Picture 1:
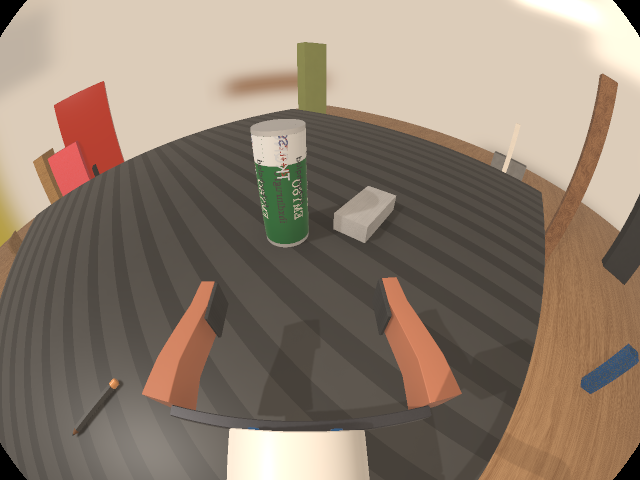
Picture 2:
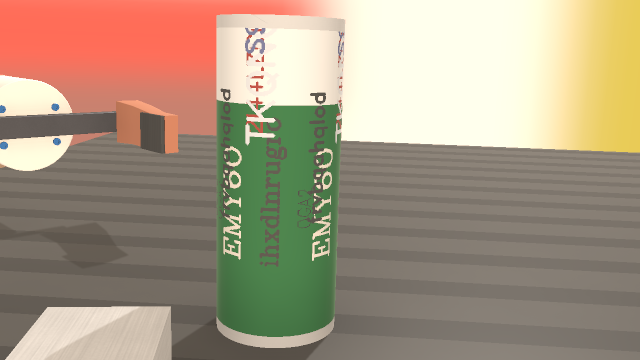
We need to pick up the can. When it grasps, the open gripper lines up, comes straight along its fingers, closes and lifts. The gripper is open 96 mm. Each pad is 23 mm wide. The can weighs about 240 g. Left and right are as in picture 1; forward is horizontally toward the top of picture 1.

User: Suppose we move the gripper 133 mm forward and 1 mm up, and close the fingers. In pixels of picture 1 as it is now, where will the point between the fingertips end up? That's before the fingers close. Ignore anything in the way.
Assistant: (306, 187)

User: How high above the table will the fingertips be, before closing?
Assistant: 68 mm

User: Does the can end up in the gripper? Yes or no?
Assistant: No

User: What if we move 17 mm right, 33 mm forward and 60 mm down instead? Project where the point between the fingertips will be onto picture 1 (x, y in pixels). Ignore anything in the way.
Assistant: (323, 302)
